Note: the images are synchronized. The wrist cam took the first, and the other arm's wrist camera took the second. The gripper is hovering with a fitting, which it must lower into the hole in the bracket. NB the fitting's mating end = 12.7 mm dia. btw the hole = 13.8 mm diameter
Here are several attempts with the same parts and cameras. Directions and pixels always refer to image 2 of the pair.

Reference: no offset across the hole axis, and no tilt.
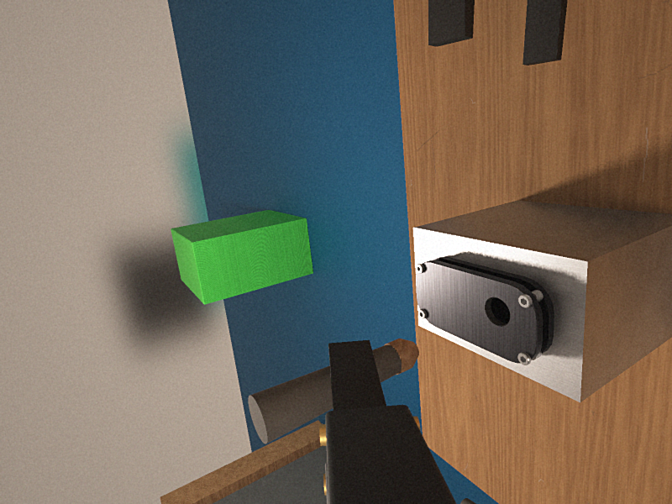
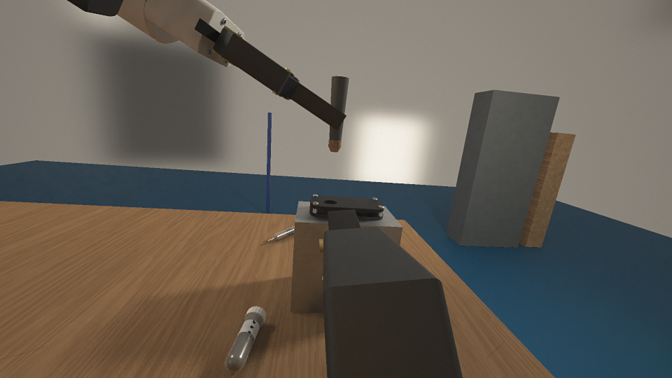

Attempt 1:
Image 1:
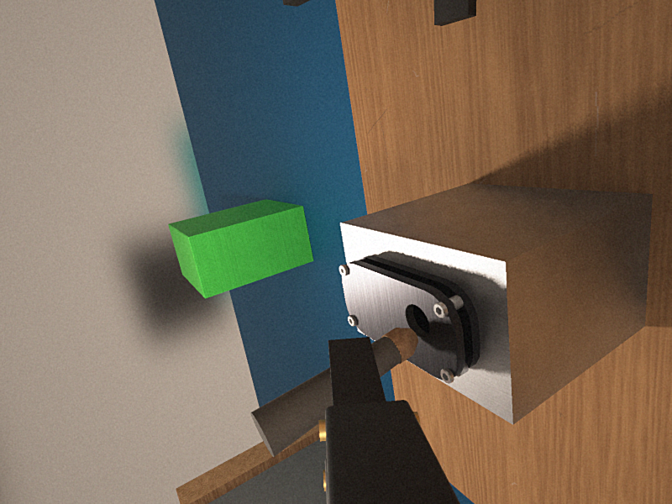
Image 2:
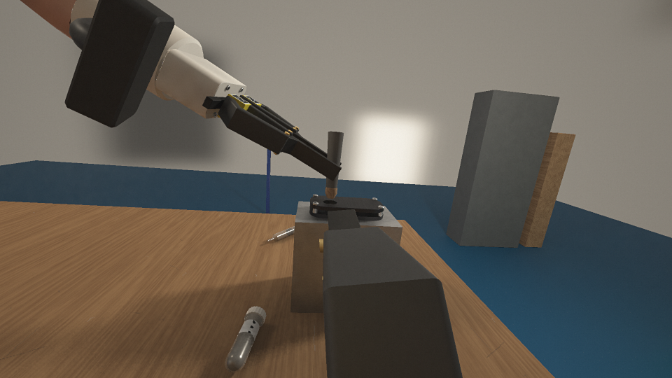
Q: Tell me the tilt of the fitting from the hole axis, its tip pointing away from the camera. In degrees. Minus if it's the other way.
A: -7
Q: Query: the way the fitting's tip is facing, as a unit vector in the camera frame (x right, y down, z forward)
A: [-0.08, 0.99, 0.12]
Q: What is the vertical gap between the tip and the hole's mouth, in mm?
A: 3 mm

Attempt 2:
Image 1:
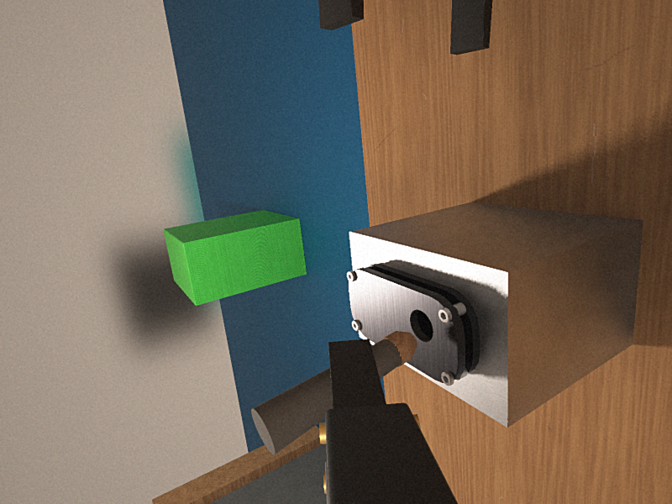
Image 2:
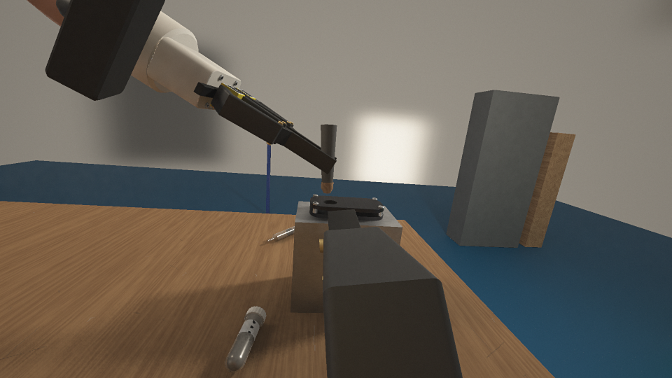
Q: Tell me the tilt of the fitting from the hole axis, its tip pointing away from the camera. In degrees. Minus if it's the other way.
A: -6
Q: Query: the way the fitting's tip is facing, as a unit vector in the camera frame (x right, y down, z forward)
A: [-0.03, 0.99, 0.14]
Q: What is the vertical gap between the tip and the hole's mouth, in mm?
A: 9 mm

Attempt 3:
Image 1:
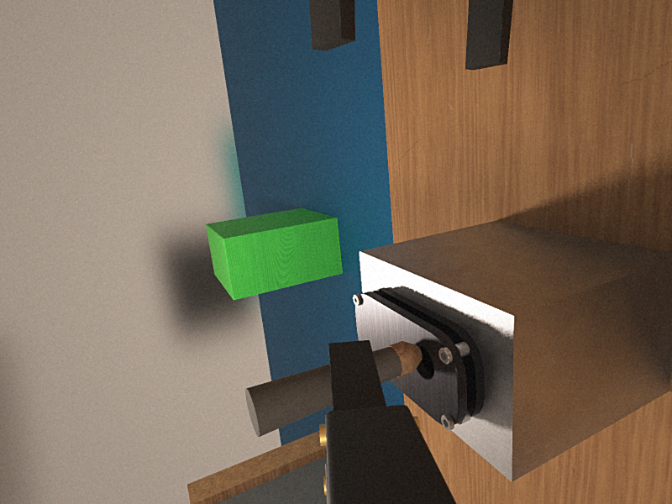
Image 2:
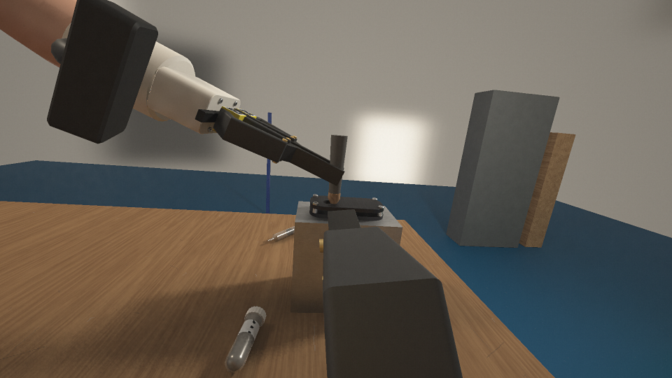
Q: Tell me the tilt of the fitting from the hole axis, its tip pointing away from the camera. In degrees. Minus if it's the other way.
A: 0
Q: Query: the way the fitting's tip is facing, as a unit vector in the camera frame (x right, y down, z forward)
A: [-0.08, 0.97, 0.24]
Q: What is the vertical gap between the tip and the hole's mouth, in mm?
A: 0 mm
